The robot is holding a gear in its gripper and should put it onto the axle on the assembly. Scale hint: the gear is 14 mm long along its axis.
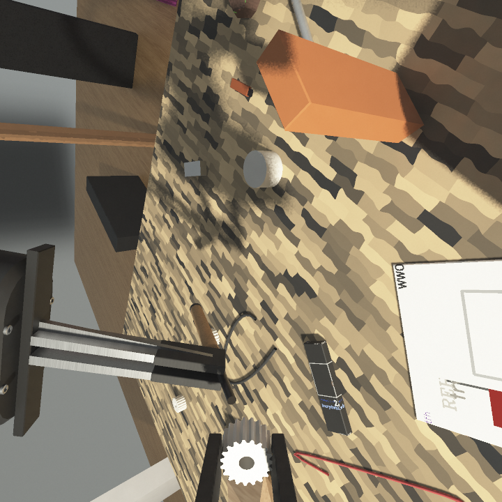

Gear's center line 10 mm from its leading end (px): (246, 456)
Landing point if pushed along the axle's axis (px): (234, 406)
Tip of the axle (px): (231, 400)
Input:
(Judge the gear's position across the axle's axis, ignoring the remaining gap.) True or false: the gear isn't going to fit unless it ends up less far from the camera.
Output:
True
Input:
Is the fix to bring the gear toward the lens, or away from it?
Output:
Toward the lens, 4 mm.
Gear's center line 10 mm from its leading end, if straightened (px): (253, 455)
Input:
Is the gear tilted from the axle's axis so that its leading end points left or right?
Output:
Right
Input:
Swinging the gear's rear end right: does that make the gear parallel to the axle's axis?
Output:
Yes
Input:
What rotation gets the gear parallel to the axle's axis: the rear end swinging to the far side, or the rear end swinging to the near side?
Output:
Far side
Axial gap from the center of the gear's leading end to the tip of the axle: 23 mm
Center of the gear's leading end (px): (246, 438)
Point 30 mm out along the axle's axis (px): (249, 444)
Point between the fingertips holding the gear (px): (246, 456)
